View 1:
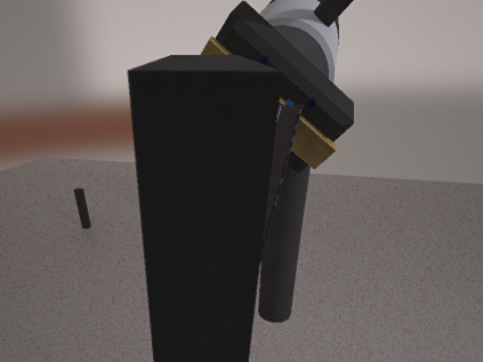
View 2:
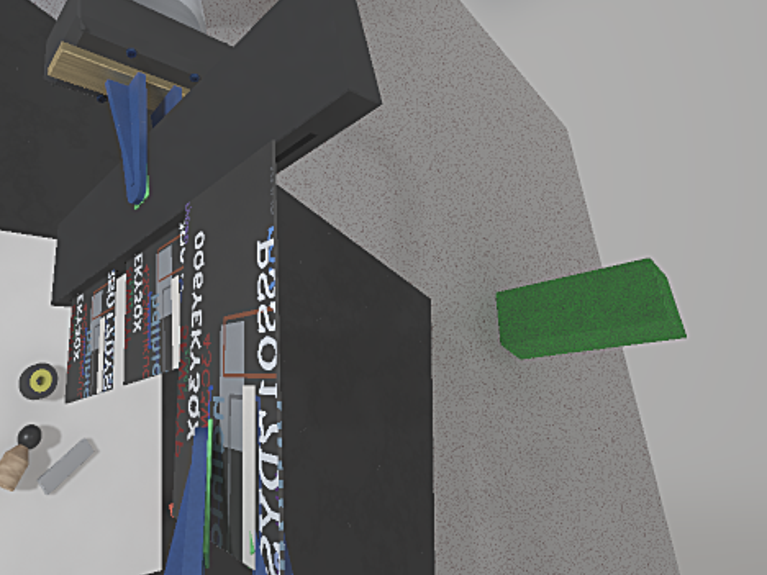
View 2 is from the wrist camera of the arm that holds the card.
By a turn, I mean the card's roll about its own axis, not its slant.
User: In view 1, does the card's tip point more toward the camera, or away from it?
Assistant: Toward
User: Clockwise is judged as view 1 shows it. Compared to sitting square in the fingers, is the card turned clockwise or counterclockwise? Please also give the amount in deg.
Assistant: 26° counterclockwise
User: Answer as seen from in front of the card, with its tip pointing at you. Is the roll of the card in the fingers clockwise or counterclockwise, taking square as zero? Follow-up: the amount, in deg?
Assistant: 26° counterclockwise
